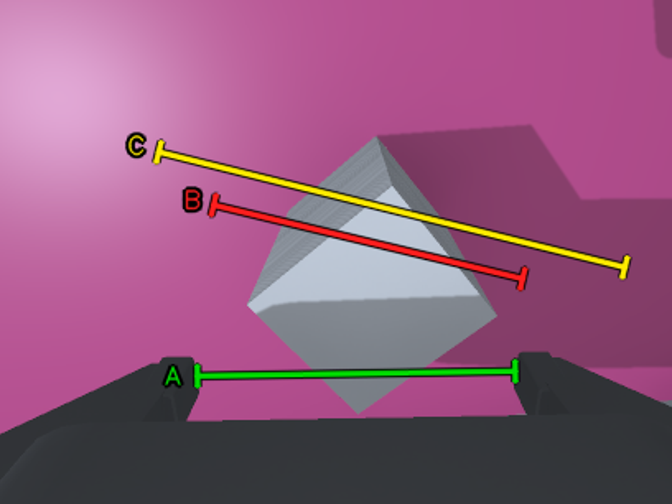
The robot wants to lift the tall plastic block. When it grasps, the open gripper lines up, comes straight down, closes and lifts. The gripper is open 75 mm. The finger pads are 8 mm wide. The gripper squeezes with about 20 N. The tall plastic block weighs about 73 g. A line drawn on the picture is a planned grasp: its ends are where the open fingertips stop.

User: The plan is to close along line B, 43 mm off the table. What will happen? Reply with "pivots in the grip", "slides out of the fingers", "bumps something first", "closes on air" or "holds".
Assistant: holds
